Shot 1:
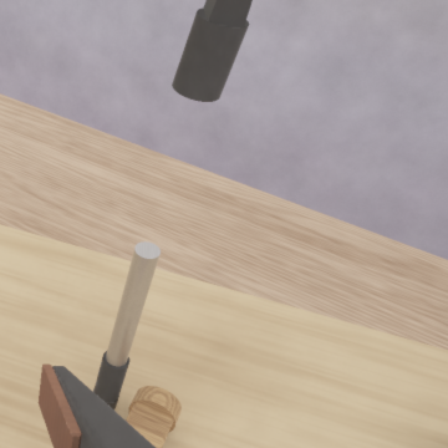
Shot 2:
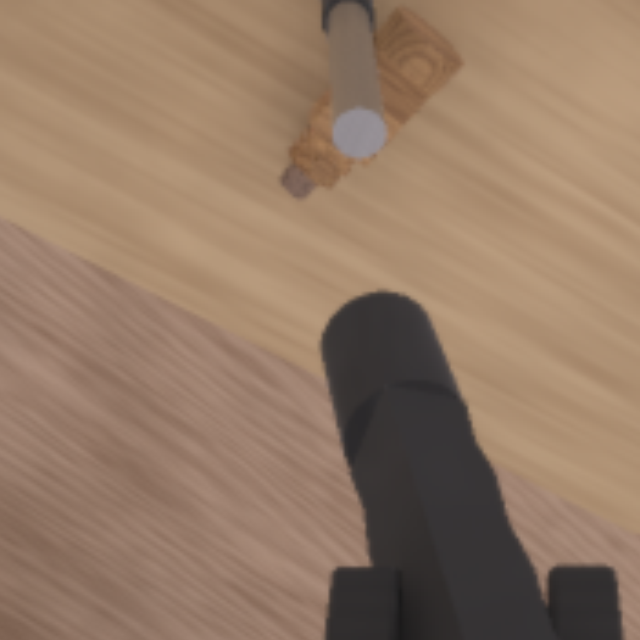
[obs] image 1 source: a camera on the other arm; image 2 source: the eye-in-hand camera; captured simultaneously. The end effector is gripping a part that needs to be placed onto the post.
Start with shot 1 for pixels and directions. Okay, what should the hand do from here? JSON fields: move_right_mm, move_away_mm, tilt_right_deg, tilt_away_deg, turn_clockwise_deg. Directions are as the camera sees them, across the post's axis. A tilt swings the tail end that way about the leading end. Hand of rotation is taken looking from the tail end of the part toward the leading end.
{"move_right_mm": -0.7, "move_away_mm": 1.4, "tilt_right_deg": -4, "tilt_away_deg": -5, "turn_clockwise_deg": 0}
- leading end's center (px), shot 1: [195, 91]
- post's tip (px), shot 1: [147, 250]
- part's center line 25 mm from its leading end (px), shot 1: [225, 10]
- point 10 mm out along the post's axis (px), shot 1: [153, 231]
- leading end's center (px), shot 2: [377, 341]
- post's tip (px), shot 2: [359, 133]
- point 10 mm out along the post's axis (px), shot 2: [361, 154]
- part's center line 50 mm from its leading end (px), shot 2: [457, 593]
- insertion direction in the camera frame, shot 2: [-0.13, -0.38, 0.92]
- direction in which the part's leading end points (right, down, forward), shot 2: [-0.24, -0.33, 0.91]
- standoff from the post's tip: 70.0 mm
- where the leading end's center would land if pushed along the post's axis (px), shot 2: [358, 141]
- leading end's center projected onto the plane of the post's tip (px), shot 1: [148, 252]
